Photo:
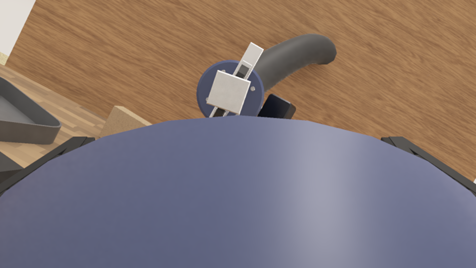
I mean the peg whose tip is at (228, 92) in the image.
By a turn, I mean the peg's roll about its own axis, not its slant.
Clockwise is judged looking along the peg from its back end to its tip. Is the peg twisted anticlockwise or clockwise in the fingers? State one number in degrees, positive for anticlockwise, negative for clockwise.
-10

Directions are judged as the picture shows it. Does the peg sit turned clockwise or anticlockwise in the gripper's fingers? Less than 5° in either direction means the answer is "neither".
anticlockwise

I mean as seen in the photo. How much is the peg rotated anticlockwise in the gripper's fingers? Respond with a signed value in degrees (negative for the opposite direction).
10

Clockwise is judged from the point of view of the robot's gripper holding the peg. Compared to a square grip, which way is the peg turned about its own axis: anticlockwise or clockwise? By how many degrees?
clockwise, 10°
